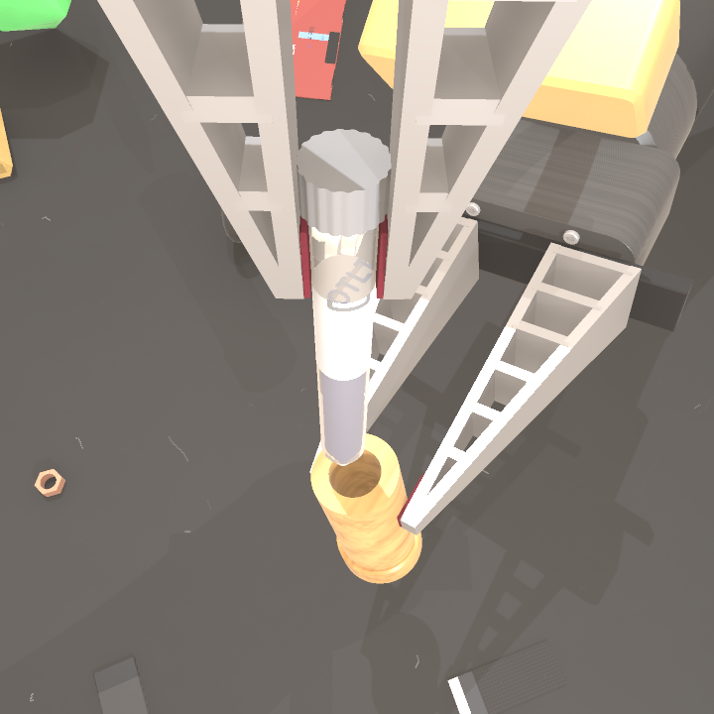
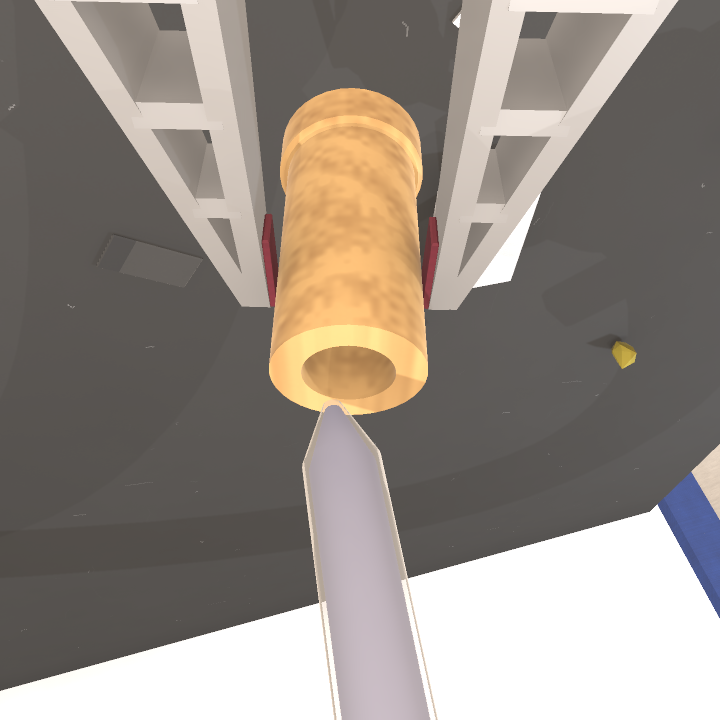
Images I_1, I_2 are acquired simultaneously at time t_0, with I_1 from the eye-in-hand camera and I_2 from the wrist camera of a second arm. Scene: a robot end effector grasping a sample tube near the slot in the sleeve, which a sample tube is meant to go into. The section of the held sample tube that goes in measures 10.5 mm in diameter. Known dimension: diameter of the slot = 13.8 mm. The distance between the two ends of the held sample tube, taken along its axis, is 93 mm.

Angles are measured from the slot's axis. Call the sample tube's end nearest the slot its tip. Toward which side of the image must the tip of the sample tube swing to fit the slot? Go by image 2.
Right
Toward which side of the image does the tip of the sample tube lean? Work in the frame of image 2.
Left
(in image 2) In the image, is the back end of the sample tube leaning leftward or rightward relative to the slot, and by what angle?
Rightward, 9°
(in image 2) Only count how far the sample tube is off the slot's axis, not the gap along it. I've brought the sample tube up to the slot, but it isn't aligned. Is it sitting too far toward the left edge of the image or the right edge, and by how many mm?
The left edge, 2.3 mm
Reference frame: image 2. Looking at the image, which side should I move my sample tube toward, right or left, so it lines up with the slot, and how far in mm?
Right, 2.3 mm
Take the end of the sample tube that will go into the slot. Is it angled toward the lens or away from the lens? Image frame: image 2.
Away from the lens
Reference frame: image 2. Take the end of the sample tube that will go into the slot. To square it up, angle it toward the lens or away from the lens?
Toward the lens
